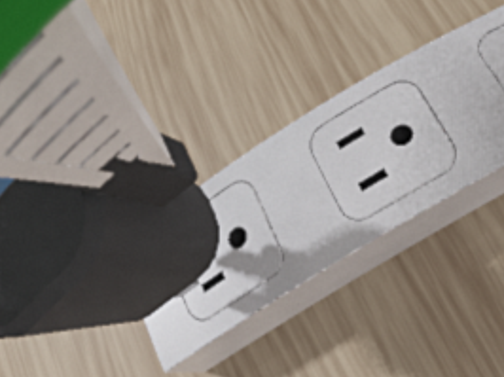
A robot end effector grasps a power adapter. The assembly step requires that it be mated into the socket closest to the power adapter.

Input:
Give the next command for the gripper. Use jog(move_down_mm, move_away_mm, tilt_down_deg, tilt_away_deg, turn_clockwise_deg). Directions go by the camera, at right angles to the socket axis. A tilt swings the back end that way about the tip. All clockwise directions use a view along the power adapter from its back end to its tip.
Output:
jog(-2.8, -0.6, -6, 6, 1)
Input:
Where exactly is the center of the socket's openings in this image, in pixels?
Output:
[219, 250]
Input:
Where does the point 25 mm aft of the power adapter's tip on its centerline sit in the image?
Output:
[132, 249]
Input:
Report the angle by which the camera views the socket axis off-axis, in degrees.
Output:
34
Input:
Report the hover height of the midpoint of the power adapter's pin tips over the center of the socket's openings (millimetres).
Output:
9.4
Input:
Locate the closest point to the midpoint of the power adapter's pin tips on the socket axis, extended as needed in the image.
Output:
[199, 242]
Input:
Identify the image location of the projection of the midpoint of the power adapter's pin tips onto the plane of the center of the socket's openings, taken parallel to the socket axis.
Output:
[214, 260]
